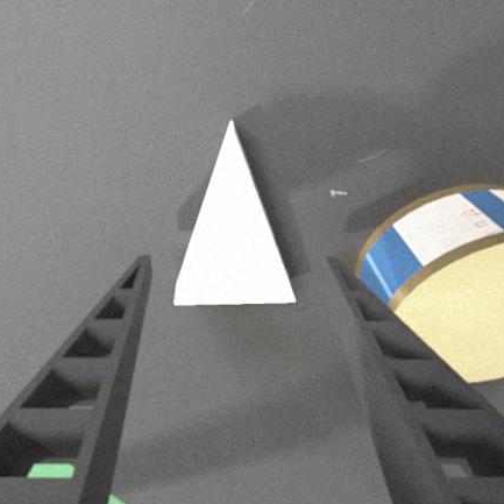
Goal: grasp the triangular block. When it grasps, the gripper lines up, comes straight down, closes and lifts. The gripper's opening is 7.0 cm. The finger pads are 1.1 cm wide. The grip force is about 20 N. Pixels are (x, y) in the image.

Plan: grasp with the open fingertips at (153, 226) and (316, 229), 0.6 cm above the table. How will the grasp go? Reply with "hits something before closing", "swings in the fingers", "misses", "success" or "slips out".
success
